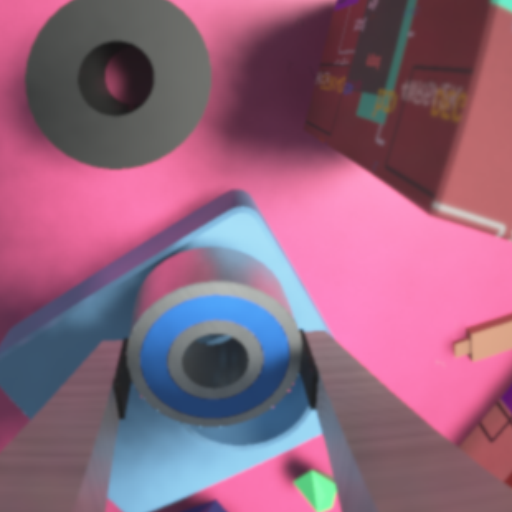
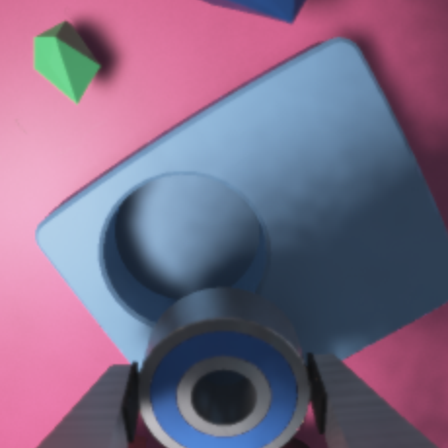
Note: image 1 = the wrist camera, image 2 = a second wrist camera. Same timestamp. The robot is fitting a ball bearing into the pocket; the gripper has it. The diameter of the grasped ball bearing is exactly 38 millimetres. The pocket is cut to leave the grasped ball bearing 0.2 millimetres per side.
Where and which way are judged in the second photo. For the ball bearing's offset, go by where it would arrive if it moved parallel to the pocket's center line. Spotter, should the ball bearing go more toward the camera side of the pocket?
Yes

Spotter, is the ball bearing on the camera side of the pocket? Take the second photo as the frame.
No

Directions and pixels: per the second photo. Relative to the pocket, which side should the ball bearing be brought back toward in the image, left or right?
Left

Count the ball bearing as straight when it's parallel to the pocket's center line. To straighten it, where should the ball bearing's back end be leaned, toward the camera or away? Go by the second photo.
It should be leaned away from the camera.

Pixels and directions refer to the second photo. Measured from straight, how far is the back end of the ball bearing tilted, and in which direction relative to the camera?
3.0°, toward the camera

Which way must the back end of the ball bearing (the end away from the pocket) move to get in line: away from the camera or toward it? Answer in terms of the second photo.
Away from the camera
